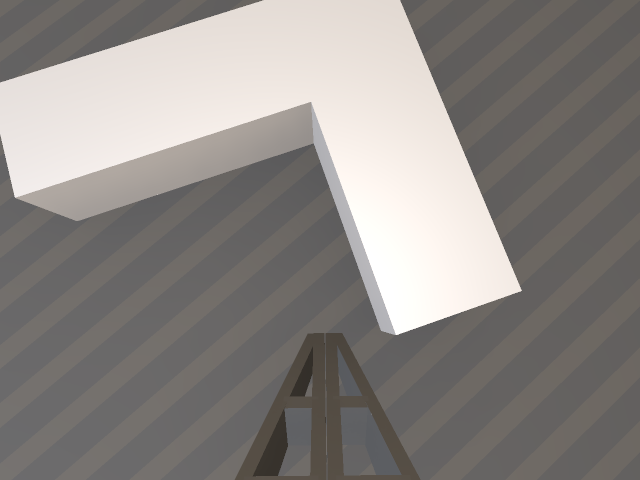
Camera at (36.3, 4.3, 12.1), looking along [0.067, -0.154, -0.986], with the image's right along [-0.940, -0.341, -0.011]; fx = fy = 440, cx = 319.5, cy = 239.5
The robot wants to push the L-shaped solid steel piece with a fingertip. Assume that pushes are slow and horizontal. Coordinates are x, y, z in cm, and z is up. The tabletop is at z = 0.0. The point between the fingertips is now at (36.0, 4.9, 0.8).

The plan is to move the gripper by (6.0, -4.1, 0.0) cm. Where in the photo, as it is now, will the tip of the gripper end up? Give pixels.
(168, 123)

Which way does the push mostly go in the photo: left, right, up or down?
up

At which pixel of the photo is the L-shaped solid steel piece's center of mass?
(284, 137)

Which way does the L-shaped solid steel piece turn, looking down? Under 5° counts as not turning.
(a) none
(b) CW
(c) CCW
b

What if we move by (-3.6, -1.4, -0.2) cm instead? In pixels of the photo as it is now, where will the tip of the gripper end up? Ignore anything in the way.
(476, 339)
